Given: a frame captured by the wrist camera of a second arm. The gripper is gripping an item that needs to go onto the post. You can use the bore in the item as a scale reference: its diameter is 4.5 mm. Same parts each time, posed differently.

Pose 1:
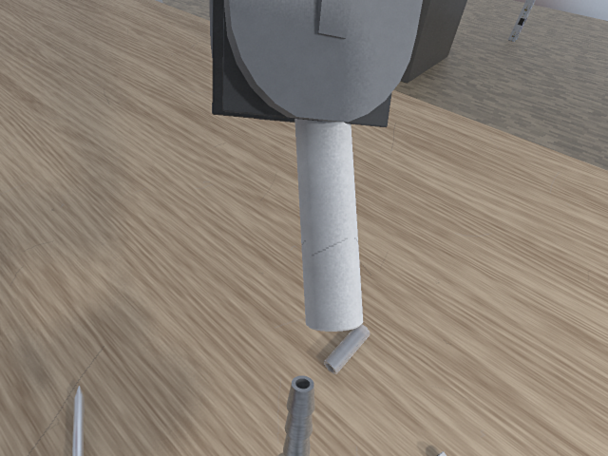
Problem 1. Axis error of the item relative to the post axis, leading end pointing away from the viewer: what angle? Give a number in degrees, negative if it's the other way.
-18
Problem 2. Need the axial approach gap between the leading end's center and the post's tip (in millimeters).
11.1

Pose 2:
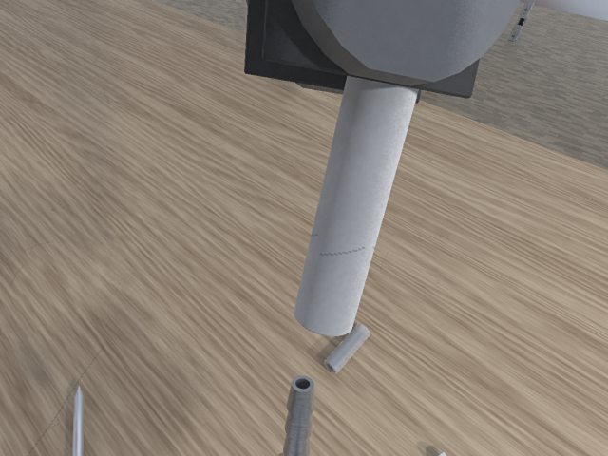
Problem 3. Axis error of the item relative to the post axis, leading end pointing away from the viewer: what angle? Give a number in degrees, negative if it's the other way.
-2
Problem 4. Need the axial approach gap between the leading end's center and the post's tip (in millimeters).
12.6

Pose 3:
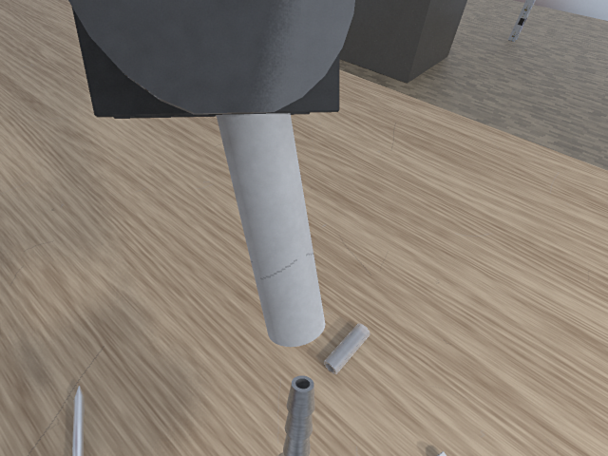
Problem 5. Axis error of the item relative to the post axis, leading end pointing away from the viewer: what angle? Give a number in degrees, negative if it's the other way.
+4
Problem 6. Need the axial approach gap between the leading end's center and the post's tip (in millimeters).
10.4

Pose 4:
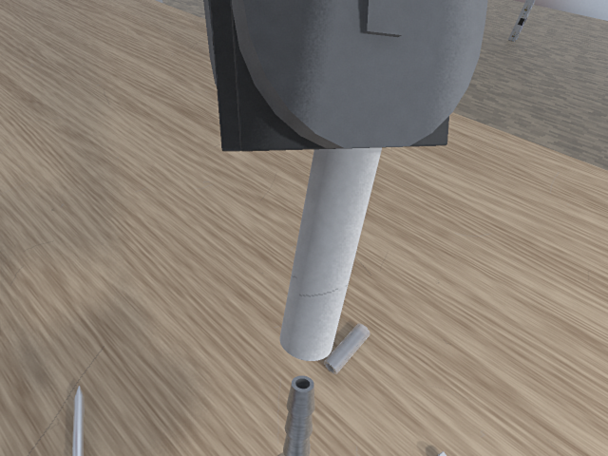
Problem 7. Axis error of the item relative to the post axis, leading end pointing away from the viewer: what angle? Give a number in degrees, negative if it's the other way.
+4
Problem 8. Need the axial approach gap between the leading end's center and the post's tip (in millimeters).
6.5

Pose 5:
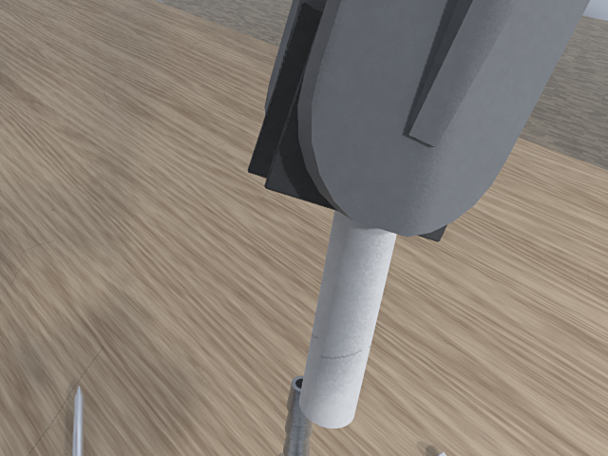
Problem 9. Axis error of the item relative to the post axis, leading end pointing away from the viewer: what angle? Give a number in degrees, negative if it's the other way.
-3
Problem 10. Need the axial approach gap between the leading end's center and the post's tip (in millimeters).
0.4

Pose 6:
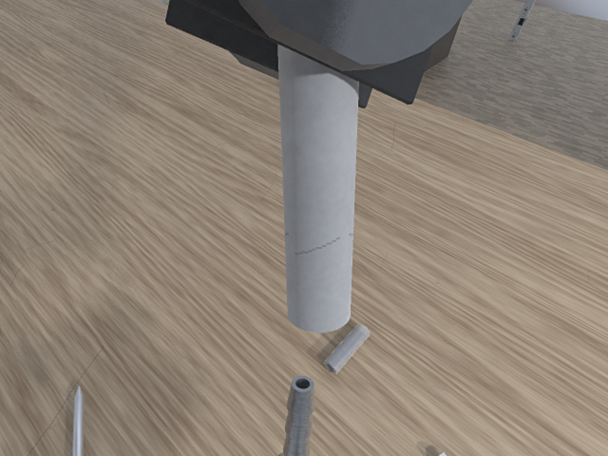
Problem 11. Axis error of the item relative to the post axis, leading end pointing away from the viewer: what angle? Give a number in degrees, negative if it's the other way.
+4
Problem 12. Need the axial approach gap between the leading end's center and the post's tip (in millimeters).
13.9

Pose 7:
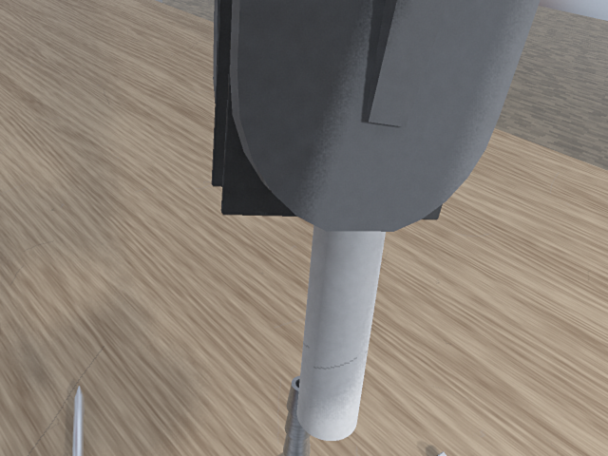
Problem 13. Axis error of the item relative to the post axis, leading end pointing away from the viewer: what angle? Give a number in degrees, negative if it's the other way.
0
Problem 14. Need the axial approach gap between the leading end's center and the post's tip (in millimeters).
1.5

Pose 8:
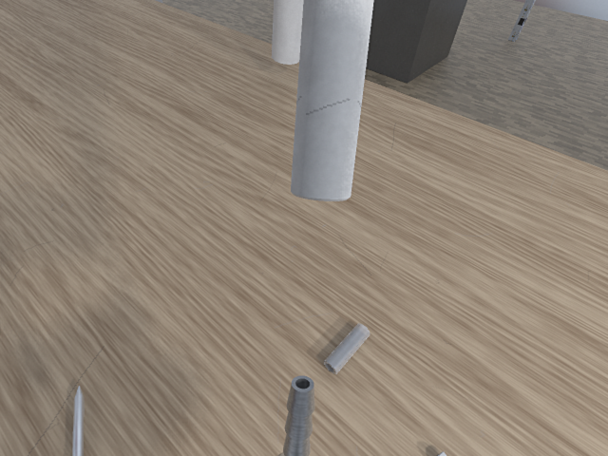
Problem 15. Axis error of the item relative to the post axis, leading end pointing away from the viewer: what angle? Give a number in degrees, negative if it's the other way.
0
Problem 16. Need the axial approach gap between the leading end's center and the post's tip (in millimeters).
26.7
